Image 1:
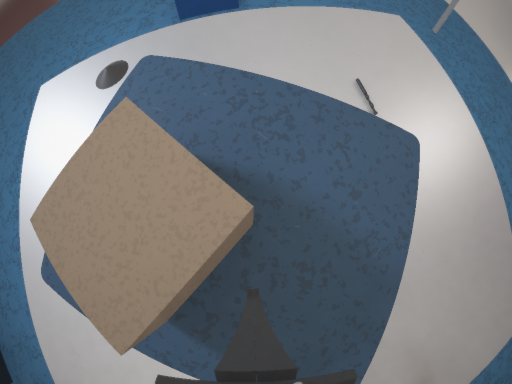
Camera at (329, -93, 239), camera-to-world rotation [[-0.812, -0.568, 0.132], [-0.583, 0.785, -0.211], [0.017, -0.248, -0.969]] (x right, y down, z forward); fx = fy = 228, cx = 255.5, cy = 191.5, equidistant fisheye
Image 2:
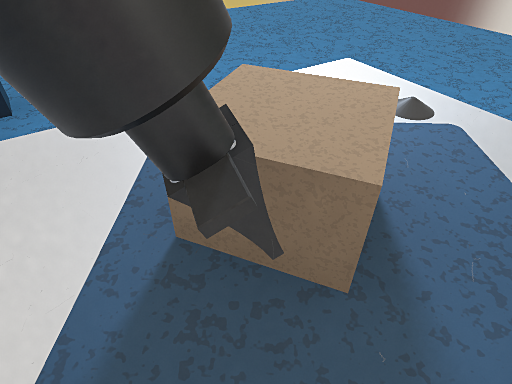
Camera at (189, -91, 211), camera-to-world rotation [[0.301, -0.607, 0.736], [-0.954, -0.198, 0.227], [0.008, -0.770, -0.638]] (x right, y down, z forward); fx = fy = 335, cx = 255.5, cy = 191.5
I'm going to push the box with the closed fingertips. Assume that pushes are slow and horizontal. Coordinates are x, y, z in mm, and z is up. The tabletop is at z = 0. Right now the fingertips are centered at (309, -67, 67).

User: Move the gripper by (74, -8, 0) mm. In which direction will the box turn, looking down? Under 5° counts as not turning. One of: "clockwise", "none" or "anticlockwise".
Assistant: anticlockwise

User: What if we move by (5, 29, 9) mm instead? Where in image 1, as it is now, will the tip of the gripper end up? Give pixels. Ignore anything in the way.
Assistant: (223, 319)

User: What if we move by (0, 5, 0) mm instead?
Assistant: (249, 296)
